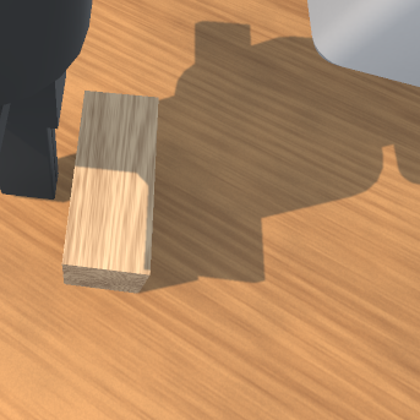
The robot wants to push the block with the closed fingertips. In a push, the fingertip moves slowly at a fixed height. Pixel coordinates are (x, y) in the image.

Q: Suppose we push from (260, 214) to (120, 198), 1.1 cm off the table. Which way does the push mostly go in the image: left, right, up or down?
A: left

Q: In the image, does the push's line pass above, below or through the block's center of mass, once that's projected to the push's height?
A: Through it

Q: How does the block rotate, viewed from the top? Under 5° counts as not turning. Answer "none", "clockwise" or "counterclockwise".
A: none
